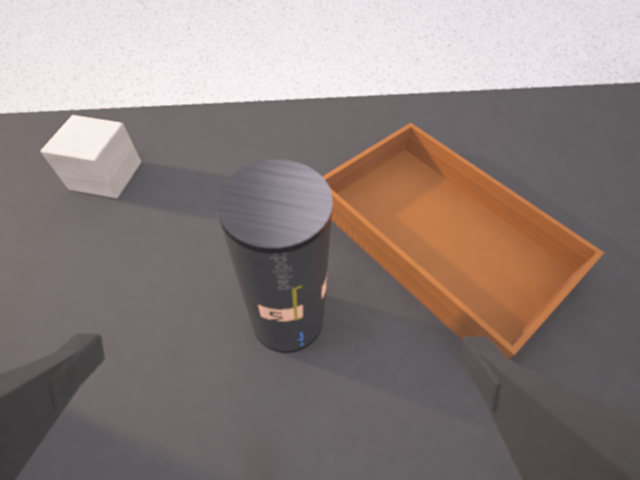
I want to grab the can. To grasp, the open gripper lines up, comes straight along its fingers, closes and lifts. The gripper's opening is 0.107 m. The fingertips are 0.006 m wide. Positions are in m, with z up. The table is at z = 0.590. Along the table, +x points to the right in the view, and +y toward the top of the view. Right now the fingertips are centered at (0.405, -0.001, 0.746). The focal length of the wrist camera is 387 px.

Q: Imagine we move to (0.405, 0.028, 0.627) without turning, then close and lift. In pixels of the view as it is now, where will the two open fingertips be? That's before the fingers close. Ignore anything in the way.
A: (206, 367) and (386, 368)

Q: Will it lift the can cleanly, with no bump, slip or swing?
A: No.

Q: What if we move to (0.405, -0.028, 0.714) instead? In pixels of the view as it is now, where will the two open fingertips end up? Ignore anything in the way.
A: (120, 460) and (446, 460)

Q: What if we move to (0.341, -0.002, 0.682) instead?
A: (17, 398) and (267, 399)

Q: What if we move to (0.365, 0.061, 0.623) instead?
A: (155, 318) and (320, 319)

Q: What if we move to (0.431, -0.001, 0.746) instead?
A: (191, 347) and (544, 350)
